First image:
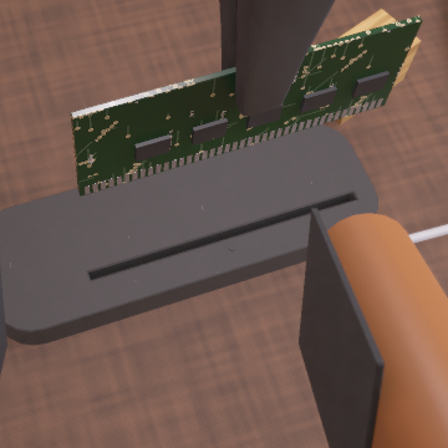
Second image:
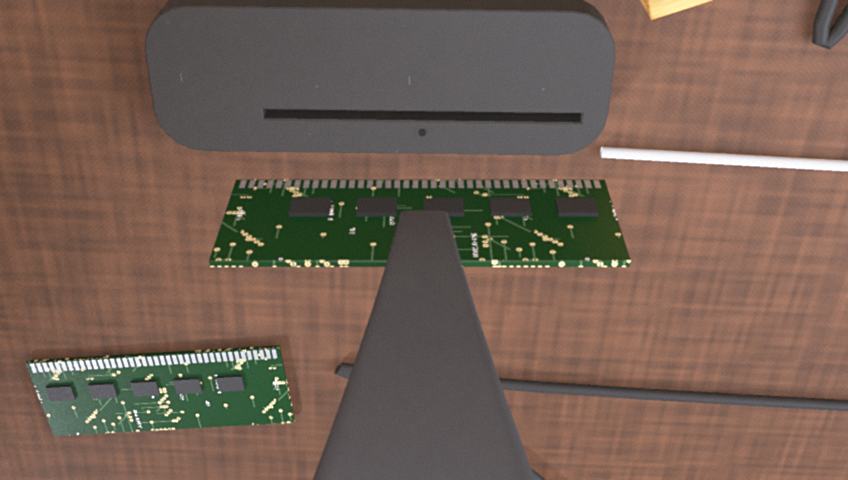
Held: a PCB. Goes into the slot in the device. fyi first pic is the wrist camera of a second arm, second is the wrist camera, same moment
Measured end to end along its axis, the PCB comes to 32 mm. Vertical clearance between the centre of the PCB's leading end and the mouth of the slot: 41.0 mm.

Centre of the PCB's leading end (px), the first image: [236, 147]
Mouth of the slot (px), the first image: [226, 234]
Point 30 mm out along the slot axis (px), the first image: [238, 181]
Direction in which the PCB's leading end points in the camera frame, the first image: [-0.02, 0.49, 0.87]
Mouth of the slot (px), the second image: [422, 116]
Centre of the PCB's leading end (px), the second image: [420, 182]
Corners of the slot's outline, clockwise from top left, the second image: [266, 109], [578, 113], [577, 123], [267, 119]
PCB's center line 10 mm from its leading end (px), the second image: [420, 205]
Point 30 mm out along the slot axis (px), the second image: [422, 172]
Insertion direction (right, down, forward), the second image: [0.00, -0.54, 0.84]
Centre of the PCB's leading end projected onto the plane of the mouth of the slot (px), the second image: [420, 103]
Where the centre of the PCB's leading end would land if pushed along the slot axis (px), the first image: [220, 224]
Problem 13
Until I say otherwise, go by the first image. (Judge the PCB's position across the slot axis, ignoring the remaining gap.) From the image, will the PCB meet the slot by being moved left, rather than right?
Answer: No
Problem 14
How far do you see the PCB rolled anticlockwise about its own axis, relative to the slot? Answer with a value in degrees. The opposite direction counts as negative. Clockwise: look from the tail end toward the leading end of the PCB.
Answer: 1
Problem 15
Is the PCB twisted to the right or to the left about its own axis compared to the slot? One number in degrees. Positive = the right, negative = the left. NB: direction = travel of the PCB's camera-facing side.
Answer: 1
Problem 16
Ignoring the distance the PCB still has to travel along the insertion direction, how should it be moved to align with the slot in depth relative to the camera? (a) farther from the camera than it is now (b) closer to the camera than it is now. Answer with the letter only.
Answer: b
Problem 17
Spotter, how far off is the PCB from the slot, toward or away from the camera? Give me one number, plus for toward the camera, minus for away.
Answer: -2.8 mm
